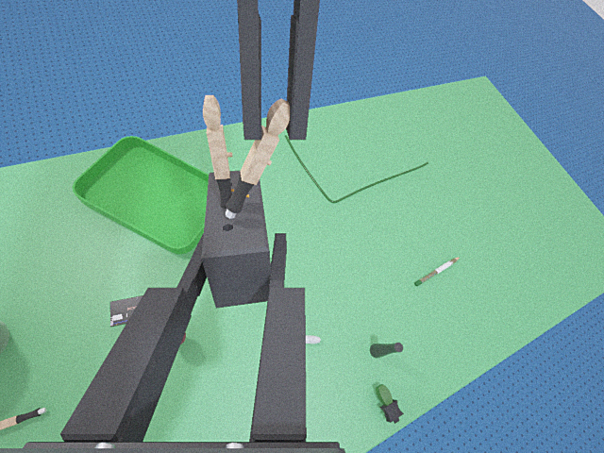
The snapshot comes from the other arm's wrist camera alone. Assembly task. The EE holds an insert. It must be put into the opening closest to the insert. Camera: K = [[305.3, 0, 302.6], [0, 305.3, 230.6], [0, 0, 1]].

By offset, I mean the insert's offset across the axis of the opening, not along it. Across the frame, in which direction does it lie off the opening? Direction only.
right

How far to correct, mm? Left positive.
2 mm

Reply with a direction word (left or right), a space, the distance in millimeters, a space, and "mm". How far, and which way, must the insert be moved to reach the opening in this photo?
left 2 mm

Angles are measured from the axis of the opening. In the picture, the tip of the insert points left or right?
left

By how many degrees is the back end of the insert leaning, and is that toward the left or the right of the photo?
27.3°, toward the right.

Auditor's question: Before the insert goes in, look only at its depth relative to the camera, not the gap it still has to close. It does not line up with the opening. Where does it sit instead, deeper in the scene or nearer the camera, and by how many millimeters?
Deeper in the scene, 4 mm
